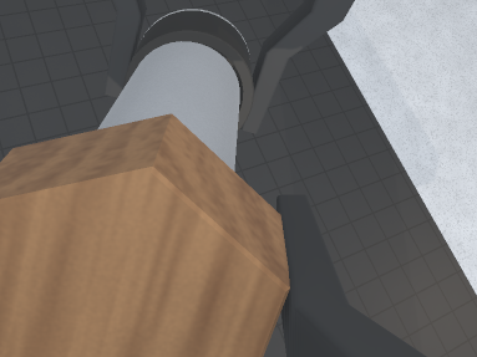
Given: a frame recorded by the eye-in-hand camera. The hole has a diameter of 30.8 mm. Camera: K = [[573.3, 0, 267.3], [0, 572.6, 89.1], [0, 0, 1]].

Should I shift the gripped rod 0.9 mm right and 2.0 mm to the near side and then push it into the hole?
No. That move goes the wrong way. Swing the gripped rod's tail end 3° right, pivoting on its tip. Move the gripped rod 0.9 mm right and 2.0 mm to the far side. Then guide it straight in.
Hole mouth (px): [189, 93]
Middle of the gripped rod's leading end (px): [186, 93]
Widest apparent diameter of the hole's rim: 109 px
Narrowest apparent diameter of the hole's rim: 100 px
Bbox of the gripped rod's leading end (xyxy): [131, 41, 239, 142]
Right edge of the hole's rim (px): [242, 102]
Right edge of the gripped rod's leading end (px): [239, 103]
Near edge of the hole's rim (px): [197, 42]
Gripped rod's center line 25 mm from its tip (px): [173, 130]
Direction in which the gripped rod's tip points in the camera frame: [-0.02, -0.34, 0.94]
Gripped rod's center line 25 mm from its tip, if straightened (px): [179, 132]
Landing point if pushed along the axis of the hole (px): [187, 86]
